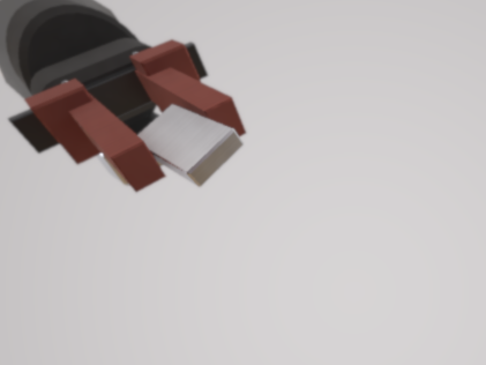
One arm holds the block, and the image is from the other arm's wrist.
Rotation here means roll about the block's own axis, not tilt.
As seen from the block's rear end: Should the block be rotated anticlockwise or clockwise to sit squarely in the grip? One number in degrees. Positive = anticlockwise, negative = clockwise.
12
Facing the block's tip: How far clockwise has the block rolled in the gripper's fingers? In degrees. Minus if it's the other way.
-12
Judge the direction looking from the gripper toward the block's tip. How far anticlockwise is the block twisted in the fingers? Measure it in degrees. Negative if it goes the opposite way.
-12
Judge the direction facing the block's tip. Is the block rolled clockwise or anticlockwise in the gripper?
anticlockwise
